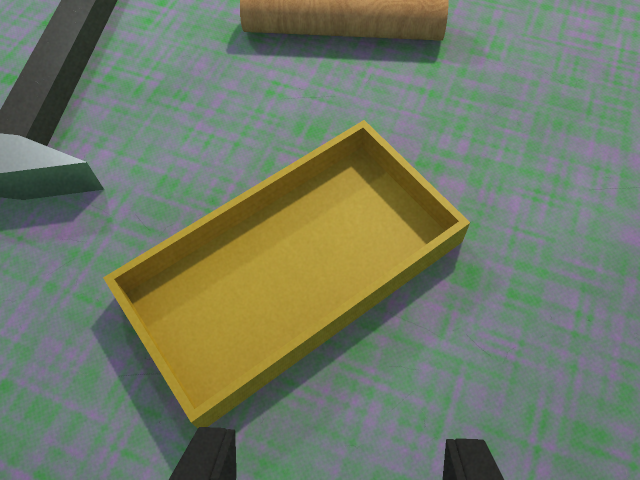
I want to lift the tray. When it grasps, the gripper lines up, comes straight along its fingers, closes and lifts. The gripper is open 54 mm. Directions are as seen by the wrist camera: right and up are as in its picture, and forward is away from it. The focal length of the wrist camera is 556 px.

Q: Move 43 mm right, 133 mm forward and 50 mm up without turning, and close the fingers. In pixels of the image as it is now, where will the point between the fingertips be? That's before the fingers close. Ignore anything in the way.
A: (416, 253)

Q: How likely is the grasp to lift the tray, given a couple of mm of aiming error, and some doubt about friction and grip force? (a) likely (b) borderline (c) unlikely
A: b

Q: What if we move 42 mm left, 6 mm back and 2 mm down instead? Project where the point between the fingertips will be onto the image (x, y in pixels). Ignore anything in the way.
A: (171, 476)

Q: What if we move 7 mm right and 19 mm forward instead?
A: (360, 432)

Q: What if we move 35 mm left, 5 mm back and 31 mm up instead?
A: (200, 343)
